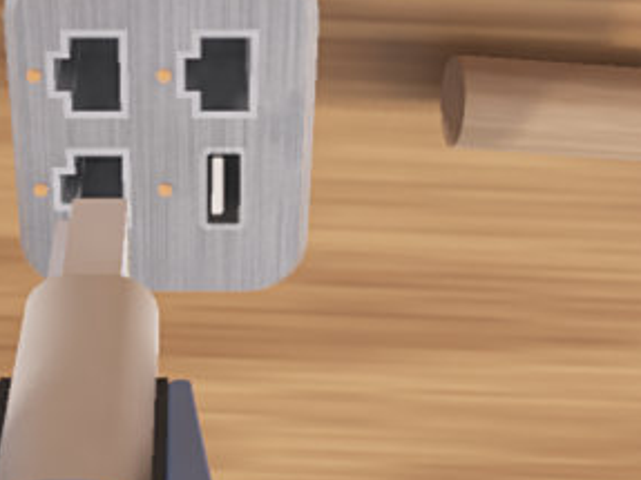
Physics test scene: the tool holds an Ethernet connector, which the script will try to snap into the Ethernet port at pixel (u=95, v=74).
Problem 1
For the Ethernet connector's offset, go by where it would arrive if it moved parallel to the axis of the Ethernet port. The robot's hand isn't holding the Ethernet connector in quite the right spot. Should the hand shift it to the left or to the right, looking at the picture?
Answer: It should shift it to the left.
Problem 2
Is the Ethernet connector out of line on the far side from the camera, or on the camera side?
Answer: On the far side from the camera, 8.6 mm.
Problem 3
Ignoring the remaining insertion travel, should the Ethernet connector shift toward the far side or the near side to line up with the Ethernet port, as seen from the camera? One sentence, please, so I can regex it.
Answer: It should shift toward the near side.
